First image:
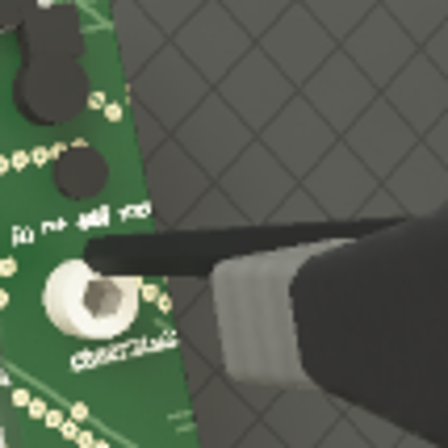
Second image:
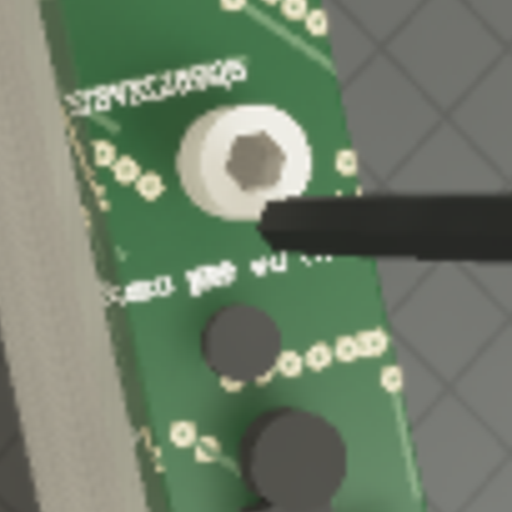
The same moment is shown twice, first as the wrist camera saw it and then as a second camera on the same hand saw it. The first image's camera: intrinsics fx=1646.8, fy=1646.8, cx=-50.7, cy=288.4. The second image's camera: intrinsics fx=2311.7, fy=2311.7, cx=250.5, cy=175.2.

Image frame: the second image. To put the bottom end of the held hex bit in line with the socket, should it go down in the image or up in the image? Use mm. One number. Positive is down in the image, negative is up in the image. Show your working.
Leading end at (282, 224), socket at (255, 162)
Gap along the axis ≈ 2.5 mm
Pushed straight in, it lands at (272, 223)
Its miss has a component of 60.9 px down in the image
Scale that way ≈ 14.36 px/mm
Offset = 60.9 / 14.36 = 4.2 mm
=> -4.2

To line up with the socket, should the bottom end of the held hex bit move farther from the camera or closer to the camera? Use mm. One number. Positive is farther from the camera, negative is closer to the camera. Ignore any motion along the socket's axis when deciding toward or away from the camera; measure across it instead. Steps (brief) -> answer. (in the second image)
The second image: leading end at (282, 224), socket at (255, 162)
The first image: leading end at (100, 255), socket at (102, 298)
Let g be the gap along the axis, d the offset away from the second image's camera, and s the offset downward in the second image
s ≈ 4.2 mm
In the second image it looks 1.8 mm out along the axis: 0.29 g + 0.96 d - 0.04 s = 1.8
In the first image it looks -0.2 mm out along the axis: 0.37 g - 0.93 d + 0.01 s = -0.2
Solving: g = 2.6 mm, d = 1.3 mm
=> -1.3

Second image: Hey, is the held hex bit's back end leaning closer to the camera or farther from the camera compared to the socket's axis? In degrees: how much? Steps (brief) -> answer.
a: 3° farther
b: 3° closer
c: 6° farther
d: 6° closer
If it were straight, the held hex bit would be seen about 17° from end-on
It's seen about 23° from end-on
Its back end leans 23 - 17 = 6° farther from the camera, so its leading end points closer to the camera
=> c

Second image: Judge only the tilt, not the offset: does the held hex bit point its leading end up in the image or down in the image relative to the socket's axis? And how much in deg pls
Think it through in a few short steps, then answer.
Leading end at (282, 224)
30 mm back along its center line: (489, 227)
If it were straight, that would be at (441, 235)
The difference has a component of 8.8 px up in the image
At about 17.72 px/mm, that's 8.8 / 17.72 = 0.5 mm
Its back end leans asin(0.5 / 30) = 1° that way, so its leading end points down in the image
=> Down, 1°
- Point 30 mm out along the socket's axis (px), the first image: (237, 300)
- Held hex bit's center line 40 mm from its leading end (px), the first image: (248, 251)
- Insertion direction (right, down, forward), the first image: [-0.28, 0.00, 0.96]
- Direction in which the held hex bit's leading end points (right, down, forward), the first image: [-0.19, -0.01, 0.98]
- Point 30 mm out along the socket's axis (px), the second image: (405, 159)
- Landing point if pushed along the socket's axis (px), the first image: (91, 255)

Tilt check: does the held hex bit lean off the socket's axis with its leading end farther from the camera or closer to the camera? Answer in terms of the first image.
Farther

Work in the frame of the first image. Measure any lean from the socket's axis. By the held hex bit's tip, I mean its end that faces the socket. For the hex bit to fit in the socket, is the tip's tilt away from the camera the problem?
Yes
